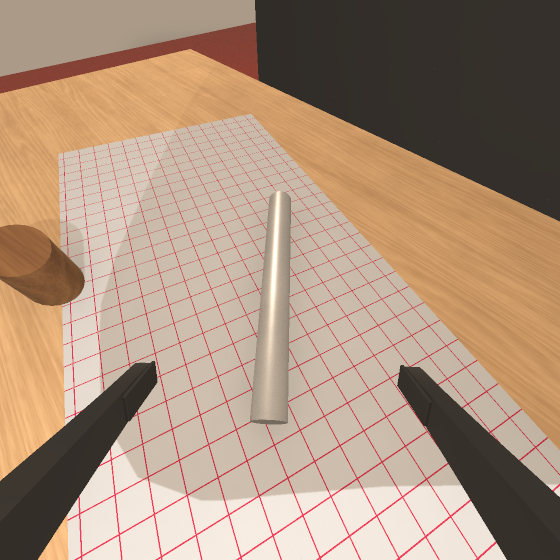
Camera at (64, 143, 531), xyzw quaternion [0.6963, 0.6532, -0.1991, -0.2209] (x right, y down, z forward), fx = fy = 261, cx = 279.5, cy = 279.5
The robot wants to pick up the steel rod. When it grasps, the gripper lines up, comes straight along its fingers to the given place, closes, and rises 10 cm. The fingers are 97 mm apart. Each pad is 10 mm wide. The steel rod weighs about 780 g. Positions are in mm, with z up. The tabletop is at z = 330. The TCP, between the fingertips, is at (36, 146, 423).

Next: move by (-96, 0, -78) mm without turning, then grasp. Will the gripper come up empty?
No.

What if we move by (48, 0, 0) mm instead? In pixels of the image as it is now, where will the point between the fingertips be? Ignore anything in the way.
(287, 540)

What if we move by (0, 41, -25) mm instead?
(361, 381)

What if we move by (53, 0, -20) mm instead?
(286, 544)

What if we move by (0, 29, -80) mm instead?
(320, 403)
